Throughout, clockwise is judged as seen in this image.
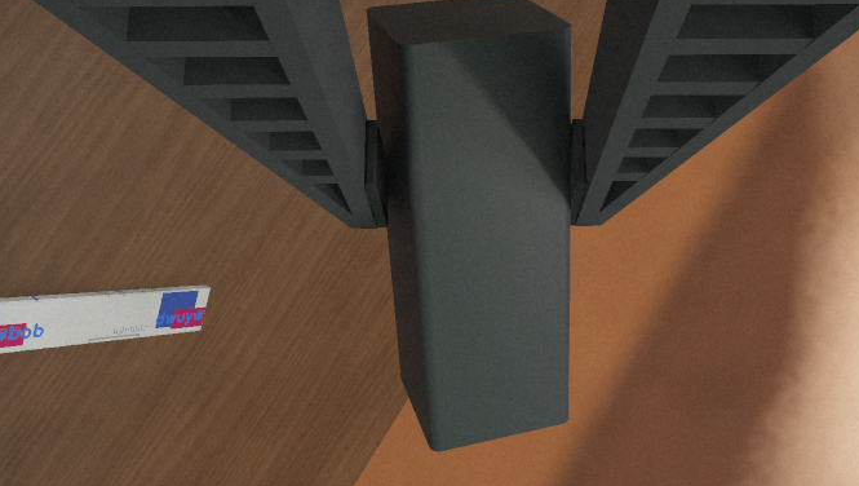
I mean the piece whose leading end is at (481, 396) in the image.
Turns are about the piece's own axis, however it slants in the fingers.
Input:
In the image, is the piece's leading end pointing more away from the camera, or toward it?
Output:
Away
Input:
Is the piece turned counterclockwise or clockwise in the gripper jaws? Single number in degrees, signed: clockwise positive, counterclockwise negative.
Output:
-16.4
